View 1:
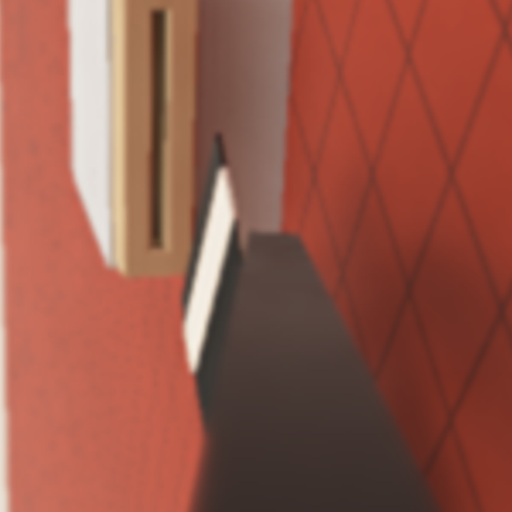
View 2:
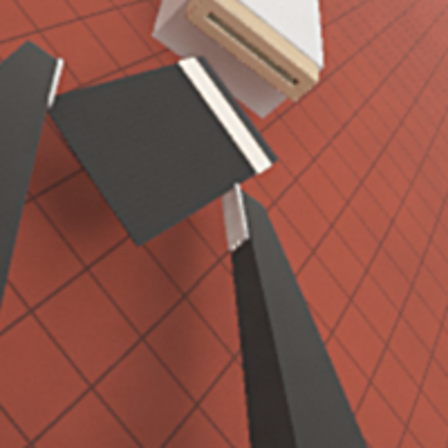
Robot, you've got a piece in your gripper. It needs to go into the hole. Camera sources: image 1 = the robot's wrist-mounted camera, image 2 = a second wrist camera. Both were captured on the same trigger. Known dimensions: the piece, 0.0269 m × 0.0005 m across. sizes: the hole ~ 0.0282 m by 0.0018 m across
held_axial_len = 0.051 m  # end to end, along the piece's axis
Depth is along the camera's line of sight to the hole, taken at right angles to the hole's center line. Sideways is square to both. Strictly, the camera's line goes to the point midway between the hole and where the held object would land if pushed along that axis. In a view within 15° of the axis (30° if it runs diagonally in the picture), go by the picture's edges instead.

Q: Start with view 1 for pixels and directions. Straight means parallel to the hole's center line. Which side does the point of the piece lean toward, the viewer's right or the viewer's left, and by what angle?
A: The viewer's right, 17°
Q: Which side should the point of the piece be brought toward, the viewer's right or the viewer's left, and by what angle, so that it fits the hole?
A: The viewer's left, 17°
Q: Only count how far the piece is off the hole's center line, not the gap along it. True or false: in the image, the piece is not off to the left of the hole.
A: False
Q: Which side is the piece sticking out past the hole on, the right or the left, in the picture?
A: left
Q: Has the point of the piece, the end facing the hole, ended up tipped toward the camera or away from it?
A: Toward the camera
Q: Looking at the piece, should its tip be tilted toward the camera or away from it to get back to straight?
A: away
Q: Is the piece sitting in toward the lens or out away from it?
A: out
